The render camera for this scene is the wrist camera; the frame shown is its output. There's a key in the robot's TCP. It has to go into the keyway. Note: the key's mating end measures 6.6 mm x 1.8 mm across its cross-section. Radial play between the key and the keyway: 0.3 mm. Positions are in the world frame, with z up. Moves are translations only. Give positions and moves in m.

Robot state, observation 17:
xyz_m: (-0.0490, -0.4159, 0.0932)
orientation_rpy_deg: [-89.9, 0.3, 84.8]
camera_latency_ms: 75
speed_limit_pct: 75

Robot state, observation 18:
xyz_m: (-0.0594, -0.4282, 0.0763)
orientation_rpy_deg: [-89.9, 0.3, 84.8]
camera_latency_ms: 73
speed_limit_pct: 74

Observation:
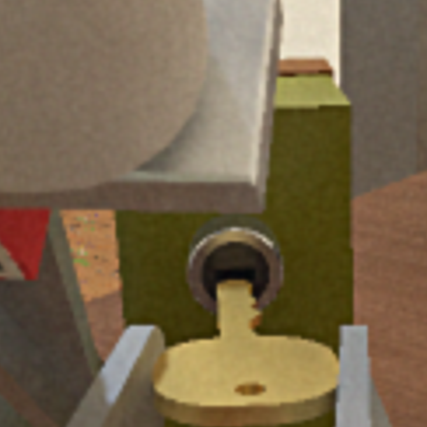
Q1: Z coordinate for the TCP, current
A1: 0.0763 m

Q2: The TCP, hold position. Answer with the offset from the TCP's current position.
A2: (0.0000, 0.0000, 0.0000)

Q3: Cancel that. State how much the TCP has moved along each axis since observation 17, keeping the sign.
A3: (-0.0104, -0.0123, -0.0169)
